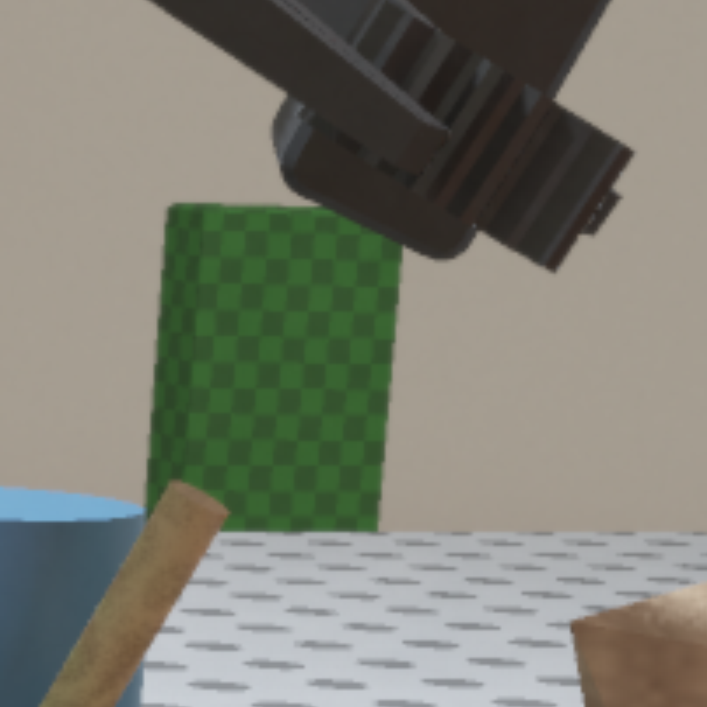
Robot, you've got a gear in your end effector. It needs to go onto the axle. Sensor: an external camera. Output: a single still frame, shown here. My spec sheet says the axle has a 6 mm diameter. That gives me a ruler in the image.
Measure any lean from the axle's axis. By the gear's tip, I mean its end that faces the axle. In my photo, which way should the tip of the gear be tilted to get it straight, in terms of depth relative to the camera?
Away from the camera
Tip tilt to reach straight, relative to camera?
4.5° away from the camera.
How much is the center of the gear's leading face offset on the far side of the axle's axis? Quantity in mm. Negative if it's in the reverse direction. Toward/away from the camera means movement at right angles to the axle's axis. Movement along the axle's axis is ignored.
3.2
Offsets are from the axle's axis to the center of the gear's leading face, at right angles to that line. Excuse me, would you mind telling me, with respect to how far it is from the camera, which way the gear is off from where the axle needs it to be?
Too far from the camera
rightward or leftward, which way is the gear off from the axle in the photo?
rightward
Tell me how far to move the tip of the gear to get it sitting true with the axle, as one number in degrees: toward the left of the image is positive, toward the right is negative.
-2.3°
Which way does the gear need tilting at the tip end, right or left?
Right
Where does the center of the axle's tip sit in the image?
[199, 497]
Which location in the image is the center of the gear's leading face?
[426, 194]
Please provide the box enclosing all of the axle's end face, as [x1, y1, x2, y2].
[170, 480, 228, 514]
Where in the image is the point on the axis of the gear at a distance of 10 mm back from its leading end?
[491, 93]
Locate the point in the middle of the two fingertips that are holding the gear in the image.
[512, 181]
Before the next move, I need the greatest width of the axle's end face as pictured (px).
66 px
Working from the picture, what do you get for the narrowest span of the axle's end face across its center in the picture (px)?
13 px
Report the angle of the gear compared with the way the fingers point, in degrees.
84.9 deg
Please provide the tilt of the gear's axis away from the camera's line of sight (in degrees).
88.6 deg
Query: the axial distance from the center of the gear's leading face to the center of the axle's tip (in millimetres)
32.3 mm
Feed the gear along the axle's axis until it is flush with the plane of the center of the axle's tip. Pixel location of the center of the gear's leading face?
[238, 511]
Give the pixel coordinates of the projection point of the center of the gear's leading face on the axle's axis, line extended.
[387, 177]
